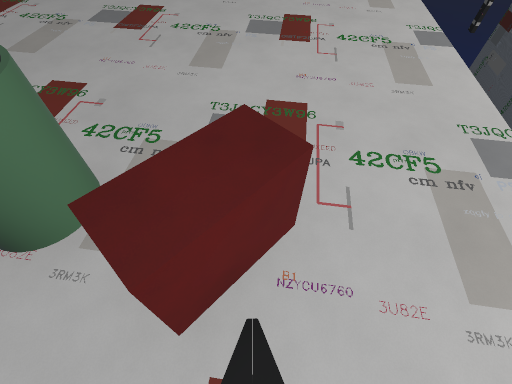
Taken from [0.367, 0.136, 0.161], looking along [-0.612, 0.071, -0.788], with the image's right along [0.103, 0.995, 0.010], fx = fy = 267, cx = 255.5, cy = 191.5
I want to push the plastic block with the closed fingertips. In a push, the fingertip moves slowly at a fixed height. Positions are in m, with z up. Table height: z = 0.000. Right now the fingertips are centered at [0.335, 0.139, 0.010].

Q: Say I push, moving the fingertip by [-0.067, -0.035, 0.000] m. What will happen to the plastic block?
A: It slides, and turns clockwise by about 40° (seen from above).

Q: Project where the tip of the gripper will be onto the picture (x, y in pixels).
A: [190, 219]

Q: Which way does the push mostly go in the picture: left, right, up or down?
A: up

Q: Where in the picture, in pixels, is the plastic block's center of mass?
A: [212, 217]

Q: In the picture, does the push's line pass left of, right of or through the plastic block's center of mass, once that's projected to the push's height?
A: Left of it
